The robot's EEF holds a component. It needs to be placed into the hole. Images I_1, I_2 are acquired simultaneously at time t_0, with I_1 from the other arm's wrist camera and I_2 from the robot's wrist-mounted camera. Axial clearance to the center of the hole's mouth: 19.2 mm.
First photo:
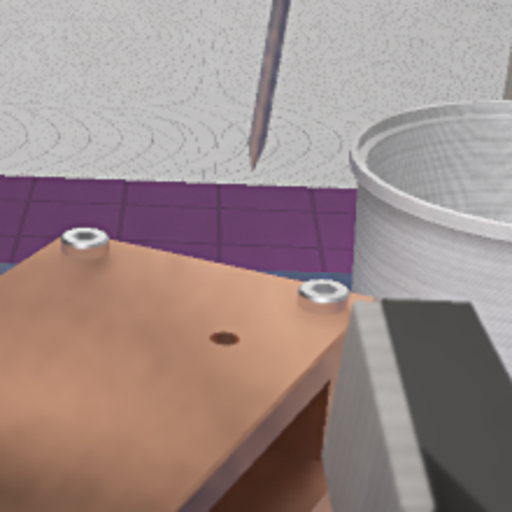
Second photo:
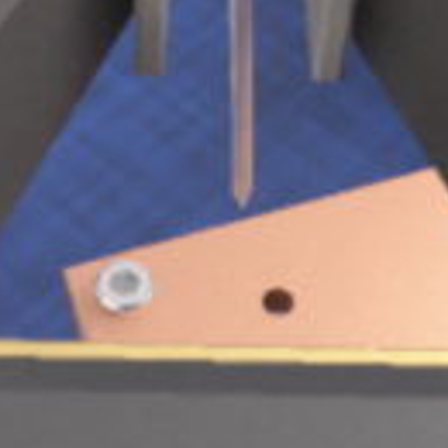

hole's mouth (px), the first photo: [224, 338]
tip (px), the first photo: [252, 170]
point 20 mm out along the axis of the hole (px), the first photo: [236, 176]
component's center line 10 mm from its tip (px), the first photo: [267, 84]
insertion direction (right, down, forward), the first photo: [-0.02, 0.85, 0.53]
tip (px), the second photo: [242, 206]
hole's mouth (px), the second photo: [278, 301]
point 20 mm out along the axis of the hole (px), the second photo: [289, 187]
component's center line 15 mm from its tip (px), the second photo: [241, 98]
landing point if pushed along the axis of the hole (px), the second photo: [234, 316]
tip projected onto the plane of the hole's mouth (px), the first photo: [240, 322]
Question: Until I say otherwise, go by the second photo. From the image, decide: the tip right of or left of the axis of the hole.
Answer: left
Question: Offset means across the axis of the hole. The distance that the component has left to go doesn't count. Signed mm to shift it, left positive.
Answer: -5 mm
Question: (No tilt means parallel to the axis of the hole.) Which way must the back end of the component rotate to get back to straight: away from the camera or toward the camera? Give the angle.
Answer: Toward the camera, 4°
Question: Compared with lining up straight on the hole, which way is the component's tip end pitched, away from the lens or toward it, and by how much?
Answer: Toward the lens, 4°
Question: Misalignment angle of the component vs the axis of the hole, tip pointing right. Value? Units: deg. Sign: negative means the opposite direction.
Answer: 3
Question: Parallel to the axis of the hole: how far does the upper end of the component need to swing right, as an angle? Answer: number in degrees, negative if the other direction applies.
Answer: 3
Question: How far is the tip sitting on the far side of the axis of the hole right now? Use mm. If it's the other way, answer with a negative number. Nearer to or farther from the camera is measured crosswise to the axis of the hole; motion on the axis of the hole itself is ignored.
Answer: -2
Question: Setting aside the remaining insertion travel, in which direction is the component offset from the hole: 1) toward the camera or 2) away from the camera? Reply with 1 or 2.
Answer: 1
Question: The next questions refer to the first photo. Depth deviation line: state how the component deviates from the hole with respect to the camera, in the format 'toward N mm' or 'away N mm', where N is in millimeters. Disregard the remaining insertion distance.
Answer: away 5 mm
